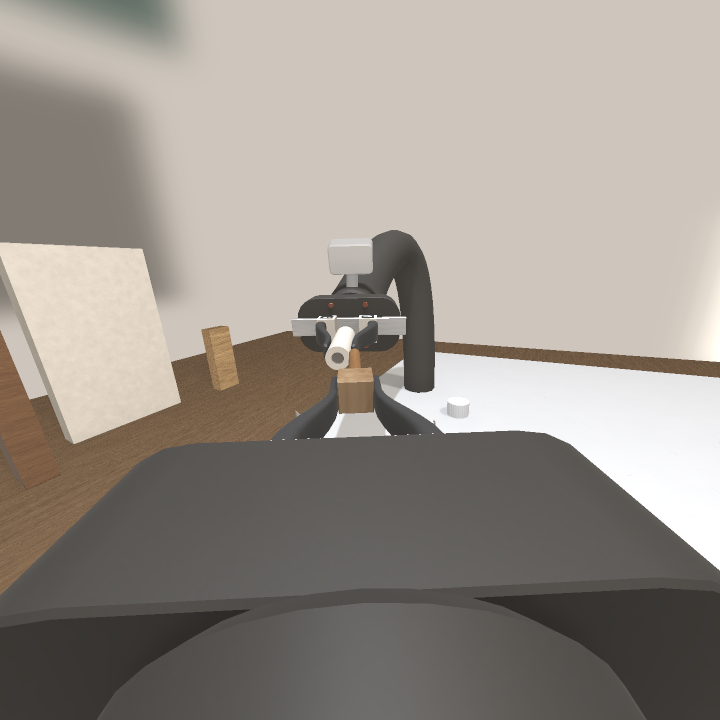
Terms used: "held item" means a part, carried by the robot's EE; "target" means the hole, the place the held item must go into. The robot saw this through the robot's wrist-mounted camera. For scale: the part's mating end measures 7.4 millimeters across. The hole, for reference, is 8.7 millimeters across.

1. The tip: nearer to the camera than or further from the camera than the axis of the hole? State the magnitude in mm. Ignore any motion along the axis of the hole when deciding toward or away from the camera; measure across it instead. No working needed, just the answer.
7.8 mm nearer

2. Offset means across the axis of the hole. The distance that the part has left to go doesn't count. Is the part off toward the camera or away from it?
toward

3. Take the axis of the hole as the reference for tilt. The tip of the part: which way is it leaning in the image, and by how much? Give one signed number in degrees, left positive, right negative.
4°

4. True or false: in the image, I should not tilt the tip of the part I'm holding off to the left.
True

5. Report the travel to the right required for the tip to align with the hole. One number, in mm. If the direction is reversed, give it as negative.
-10.1

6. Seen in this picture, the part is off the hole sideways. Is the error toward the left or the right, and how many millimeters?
Toward the right, 10.1 mm
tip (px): x=354, y=353
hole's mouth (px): x=337, y=358
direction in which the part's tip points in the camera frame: [-0.03, -0.34, 0.94]
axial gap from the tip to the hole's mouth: 3.7 mm
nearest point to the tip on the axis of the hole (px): x=337, y=360
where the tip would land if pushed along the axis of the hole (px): x=354, y=352
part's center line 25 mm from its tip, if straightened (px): x=351, y=367
